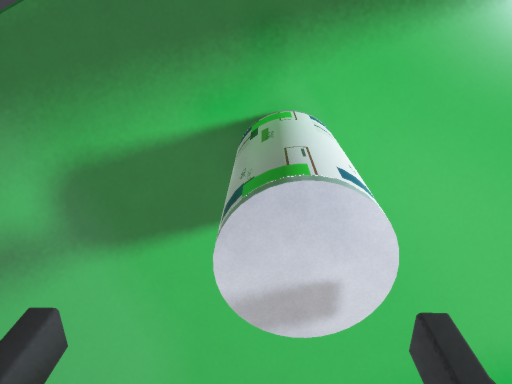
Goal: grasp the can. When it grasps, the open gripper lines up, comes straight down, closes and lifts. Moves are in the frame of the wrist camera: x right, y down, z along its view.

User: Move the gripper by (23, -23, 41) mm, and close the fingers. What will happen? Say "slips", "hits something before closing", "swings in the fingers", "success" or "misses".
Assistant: success

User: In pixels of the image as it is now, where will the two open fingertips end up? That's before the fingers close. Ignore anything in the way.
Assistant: (168, 237) and (425, 239)

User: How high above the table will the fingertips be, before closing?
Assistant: 99 mm

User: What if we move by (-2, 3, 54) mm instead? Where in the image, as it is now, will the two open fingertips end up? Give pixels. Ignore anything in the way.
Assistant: (121, 291) and (357, 294)
